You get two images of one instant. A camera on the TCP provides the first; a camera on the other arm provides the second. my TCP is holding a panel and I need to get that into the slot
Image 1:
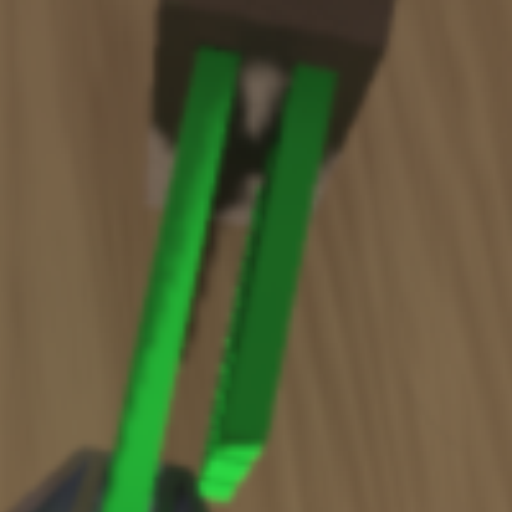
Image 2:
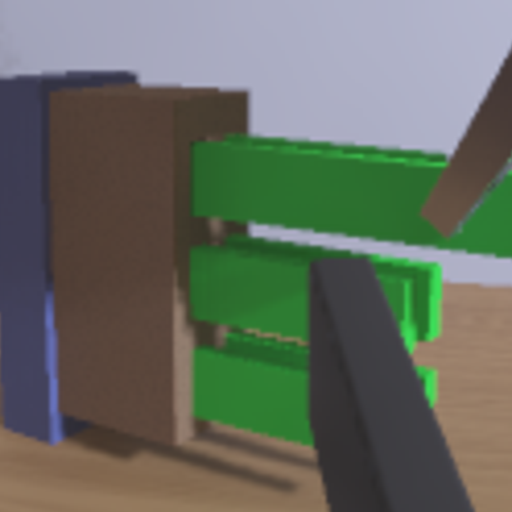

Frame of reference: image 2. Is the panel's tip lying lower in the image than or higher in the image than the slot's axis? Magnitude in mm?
0.1 mm lower
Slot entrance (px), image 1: [216, 73]
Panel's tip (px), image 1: [216, 74]
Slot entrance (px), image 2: [198, 177]
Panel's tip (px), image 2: [199, 177]
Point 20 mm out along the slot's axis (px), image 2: [273, 185]
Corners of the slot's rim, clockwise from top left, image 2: [190, 141], [206, 139], [206, 211], [190, 215]
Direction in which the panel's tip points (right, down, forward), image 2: [-0.84, -0.12, 0.52]
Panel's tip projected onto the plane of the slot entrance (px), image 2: [198, 177]
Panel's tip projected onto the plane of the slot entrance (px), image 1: [216, 73]
